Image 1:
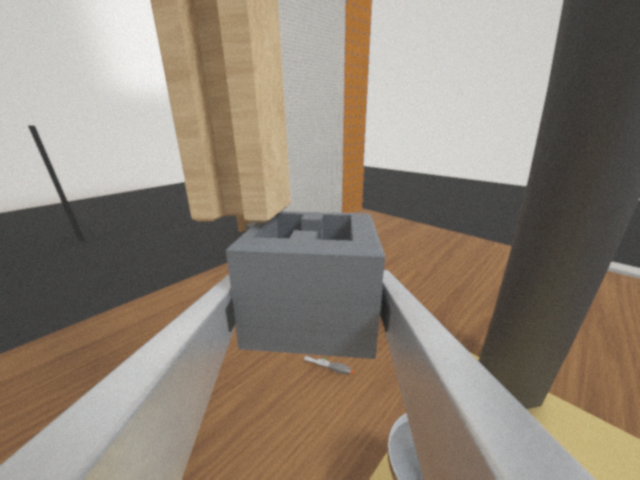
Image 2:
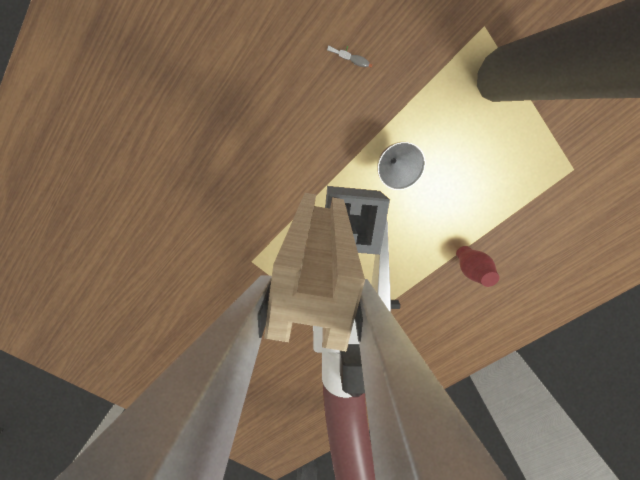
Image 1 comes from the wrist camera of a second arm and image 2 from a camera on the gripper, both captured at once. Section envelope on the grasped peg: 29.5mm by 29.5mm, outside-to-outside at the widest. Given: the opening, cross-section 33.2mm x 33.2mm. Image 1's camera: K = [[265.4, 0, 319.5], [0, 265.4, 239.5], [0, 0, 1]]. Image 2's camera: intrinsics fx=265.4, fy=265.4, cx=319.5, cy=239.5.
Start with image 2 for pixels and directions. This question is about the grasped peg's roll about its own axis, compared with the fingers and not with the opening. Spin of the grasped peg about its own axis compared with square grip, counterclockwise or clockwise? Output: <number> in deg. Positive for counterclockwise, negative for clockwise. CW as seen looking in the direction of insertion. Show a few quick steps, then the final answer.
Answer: Across its tip, its midline runs from [303, 211] to [338, 217]
Square in the fingers, that would run from [303, 213] to [338, 214]
So it's rolled about 8° clockwise
=> -8

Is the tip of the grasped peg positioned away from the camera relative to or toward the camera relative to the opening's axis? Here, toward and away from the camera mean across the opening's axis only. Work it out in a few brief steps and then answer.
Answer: Image 2: tip at [321, 214], opening at [353, 224]
Image 1: tip at [246, 212], opening at [308, 224]
Let g be the gap along the axis, d the offset away from image 2's camera, and s the offset to the right in image 2
s ≈ -23.0 mm
In image 2 it looks -16.6 mm out along the axis: 0.32 g + 0.93 d + 0.16 s = -16.6
In image 1 it looks 5.1 mm out along the axis: 0.96 g - 0.28 d + 0.05 s = 5.1
Solving: g = 2.2 mm, d = -14.7 mm
=> Toward

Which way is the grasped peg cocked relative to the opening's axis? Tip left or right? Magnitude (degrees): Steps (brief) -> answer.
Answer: Tip at [321, 214]
50 mm back along its center line: [318, 236]
If it were straight, that would be at [321, 236]
The difference has a component of 2.5 px left
At about 1.68 px/mm, that's 2.5 / 1.68 = 1.5 mm
Its rear end leans asin(1.5 / 50) = 2° that way, so its tip points right
=> Right, 2 deg

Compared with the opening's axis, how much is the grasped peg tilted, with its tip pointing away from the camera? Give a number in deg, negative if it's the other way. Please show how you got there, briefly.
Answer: If it were straight, the grasped peg would be seen about 15° from end-on
It's seen about 15° from end-on
Its rear end leans 15 - 15 = 0°
=> 0

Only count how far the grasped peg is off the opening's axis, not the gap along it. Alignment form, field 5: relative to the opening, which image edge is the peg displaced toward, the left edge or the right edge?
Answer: Left edge

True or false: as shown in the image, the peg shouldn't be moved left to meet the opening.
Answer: True
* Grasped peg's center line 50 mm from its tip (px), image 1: [229, 73]
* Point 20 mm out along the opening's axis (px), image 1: [308, 171]
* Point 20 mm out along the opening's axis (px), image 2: [357, 232]
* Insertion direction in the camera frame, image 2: [0.00, -0.35, 0.94]
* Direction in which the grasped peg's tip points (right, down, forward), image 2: [0.03, -0.35, 0.94]
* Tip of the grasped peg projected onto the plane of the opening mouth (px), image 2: [320, 213]
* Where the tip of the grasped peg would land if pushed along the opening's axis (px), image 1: [247, 218]
